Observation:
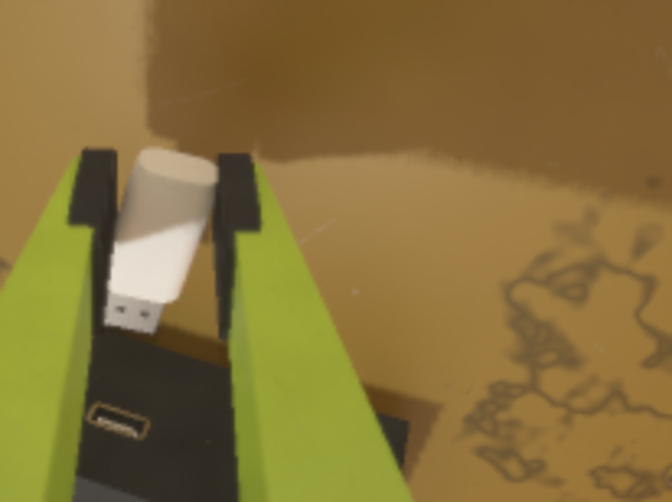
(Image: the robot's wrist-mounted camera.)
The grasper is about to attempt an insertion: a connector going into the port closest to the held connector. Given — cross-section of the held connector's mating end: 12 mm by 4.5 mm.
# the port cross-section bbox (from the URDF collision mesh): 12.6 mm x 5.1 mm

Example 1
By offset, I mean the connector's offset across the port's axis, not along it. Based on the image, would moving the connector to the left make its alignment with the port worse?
Yes
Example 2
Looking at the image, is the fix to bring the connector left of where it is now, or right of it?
The fix is to bring it right.
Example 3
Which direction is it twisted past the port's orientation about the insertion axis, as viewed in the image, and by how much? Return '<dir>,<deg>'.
counterclockwise,17
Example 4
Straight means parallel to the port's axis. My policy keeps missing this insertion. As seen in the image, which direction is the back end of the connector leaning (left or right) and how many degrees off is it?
Right, 7 degrees
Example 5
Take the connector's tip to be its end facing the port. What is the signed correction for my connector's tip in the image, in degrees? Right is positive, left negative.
7°
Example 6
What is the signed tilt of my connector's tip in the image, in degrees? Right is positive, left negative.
-7°
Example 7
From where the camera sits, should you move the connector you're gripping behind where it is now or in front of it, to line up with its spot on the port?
In front
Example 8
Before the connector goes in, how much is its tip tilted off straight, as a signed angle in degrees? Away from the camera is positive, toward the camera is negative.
+6°
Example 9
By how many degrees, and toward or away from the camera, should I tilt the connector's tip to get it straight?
6 degrees, toward the camera.
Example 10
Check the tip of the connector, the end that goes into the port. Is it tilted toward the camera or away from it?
Away from it
